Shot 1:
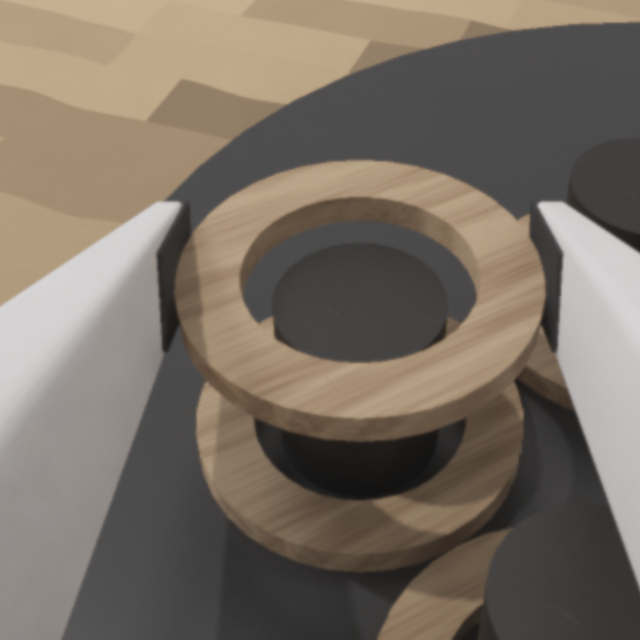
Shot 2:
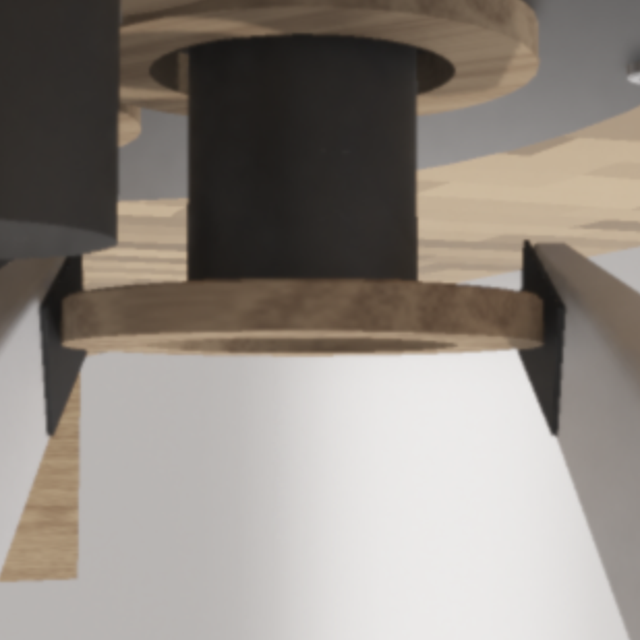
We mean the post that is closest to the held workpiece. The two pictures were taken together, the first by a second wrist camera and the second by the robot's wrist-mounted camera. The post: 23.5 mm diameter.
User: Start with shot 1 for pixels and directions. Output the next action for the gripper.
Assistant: It's lined up and straight, so slide it straight on.
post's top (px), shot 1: [359, 301]
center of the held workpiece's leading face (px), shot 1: [359, 297]
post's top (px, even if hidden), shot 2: [302, 294]
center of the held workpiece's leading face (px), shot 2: [302, 301]
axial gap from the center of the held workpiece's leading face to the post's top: 0.7 mm
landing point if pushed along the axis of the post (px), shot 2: [302, 294]
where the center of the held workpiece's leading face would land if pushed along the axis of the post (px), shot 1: [359, 301]
